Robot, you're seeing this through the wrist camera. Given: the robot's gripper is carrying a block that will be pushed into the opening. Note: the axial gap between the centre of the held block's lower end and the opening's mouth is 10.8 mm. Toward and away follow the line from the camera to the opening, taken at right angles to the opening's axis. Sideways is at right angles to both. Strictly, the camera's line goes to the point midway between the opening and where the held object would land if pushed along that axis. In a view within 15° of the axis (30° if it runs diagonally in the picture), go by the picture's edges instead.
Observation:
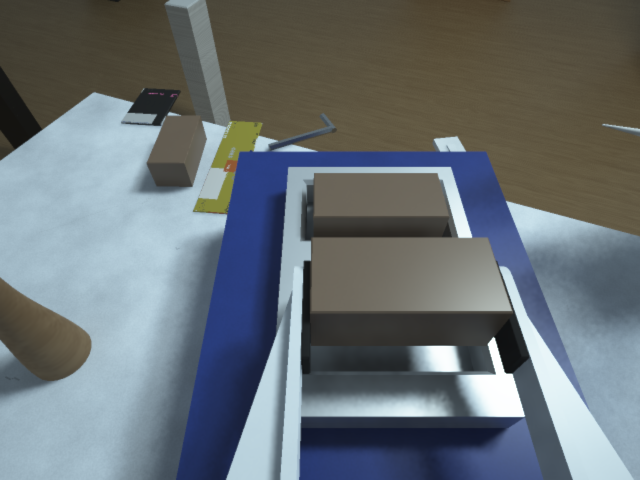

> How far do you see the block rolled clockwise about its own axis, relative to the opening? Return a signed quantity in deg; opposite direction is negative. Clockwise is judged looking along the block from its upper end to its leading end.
0
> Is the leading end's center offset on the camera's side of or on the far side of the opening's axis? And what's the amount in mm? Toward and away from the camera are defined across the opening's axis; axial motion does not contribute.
0 mm
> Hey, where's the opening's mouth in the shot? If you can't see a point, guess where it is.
(389, 323)
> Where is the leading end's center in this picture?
(393, 309)
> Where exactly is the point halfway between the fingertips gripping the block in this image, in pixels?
(397, 270)
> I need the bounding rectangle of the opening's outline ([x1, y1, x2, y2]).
[300, 283, 489, 369]
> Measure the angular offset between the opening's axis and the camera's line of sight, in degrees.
28
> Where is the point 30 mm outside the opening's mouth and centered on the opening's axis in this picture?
(402, 279)
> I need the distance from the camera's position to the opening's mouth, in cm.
15.3 cm
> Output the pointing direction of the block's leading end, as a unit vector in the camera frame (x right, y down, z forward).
[0.00, 0.62, 0.79]
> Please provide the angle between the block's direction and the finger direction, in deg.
90
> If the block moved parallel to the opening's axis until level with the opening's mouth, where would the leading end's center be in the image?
(389, 323)
